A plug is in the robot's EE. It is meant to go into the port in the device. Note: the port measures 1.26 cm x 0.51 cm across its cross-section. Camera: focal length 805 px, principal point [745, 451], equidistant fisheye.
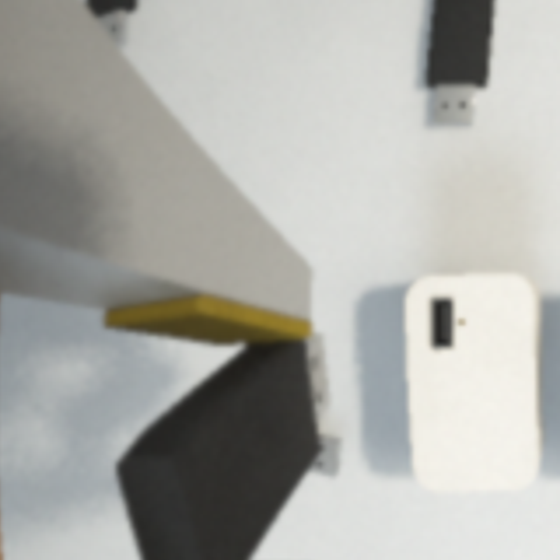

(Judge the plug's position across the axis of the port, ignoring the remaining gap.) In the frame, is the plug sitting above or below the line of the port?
Below
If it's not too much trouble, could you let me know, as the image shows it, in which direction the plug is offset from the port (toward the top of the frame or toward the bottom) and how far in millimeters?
Toward the bottom of the frame, 1.5 mm
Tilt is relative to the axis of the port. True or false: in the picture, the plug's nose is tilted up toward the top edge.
True
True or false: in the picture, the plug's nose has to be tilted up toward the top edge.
False
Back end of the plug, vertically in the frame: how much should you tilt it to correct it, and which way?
11°, up
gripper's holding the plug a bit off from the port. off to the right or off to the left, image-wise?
to the left
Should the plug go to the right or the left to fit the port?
It should go to the right.
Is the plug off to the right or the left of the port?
It's off to the left.
